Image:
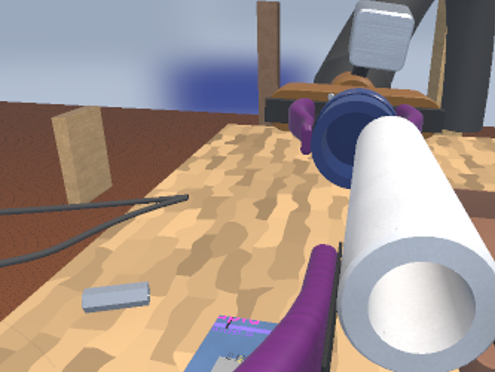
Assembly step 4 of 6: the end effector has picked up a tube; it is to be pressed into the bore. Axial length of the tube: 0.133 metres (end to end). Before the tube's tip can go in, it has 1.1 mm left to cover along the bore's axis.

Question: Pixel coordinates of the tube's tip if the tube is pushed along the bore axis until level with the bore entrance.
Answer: [389, 149]
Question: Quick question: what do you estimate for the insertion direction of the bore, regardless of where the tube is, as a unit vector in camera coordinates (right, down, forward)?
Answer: [0.08, -0.32, 0.94]
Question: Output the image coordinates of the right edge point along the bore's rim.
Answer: [389, 147]
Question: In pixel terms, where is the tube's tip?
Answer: [389, 150]
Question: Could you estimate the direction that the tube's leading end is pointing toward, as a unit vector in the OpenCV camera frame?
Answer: [0.08, -0.32, 0.94]
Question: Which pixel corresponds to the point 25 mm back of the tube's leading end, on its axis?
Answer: [392, 163]
